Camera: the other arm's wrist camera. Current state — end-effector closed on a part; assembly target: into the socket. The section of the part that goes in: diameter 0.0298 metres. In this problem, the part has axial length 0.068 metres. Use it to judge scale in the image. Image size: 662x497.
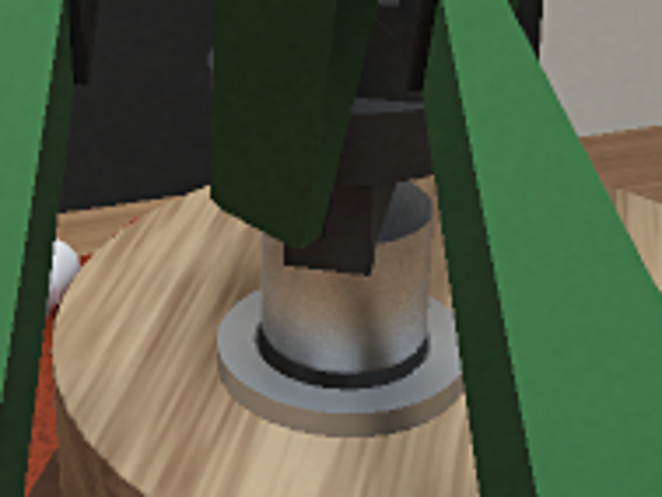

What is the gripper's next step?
It's lined up and straight, so guide it straight in.
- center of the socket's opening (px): [342, 338]
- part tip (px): [343, 328]
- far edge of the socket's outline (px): [343, 294]
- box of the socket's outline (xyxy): [258, 294, 427, 386]
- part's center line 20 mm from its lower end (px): [346, 230]
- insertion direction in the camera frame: [0.01, 0.94, 0.34]
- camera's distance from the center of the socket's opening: 25.0 cm
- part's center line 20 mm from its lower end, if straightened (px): [345, 230]
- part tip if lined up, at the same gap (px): [342, 328]
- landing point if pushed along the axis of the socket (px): [343, 338]
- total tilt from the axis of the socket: 0°
